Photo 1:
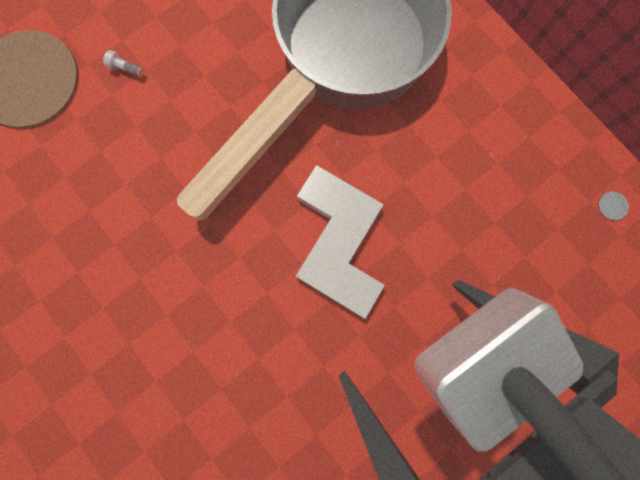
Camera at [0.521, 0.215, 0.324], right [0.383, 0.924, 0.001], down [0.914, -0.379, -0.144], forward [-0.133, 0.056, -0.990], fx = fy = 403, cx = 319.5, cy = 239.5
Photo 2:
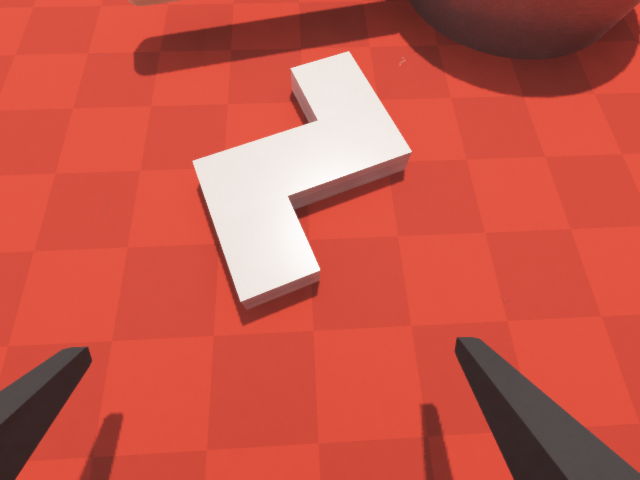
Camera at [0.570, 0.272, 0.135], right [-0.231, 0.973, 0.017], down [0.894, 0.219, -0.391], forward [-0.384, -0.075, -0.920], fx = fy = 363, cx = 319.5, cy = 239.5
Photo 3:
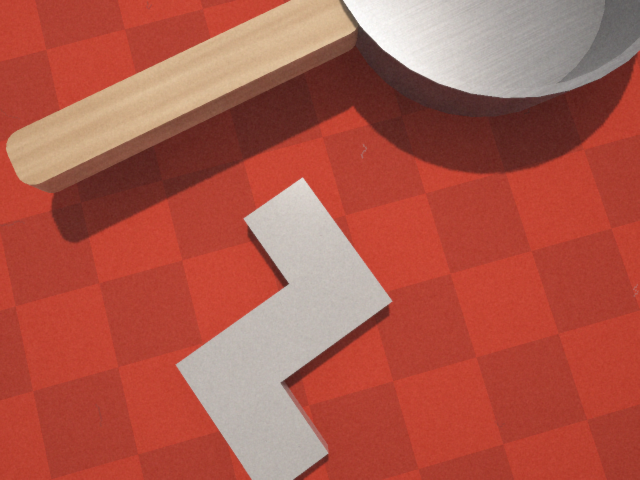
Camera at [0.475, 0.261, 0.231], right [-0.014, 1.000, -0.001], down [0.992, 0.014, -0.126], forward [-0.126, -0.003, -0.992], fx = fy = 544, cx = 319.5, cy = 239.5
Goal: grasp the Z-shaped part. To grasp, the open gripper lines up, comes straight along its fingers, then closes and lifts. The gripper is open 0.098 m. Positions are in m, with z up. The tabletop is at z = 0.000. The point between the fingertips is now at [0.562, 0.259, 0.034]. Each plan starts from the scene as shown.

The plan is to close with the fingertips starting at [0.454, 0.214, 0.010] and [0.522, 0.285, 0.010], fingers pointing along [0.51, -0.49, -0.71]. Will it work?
Yes

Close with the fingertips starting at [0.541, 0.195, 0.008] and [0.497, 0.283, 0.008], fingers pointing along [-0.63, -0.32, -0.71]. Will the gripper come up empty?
No

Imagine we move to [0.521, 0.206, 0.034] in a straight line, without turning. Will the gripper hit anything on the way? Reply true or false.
false
